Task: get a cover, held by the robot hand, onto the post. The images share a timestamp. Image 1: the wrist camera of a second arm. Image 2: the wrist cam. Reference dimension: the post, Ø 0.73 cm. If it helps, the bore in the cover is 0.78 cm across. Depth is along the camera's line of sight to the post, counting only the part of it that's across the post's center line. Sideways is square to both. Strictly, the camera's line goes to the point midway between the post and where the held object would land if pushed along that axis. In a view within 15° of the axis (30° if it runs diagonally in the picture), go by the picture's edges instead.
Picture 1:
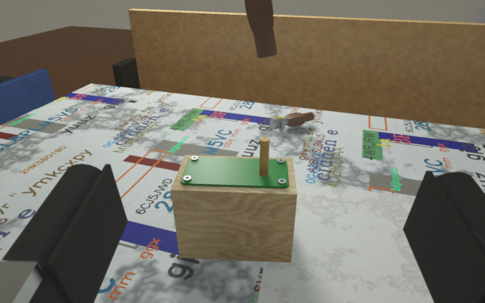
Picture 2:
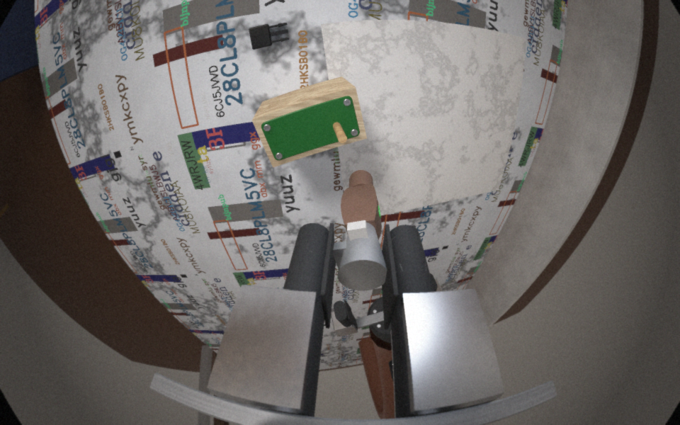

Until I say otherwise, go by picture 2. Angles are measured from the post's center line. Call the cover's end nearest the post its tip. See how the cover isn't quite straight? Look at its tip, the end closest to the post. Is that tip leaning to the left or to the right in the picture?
Right
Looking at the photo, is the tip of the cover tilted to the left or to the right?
To the right.
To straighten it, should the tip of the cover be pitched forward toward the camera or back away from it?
The tip should be pitched forward toward the camera.
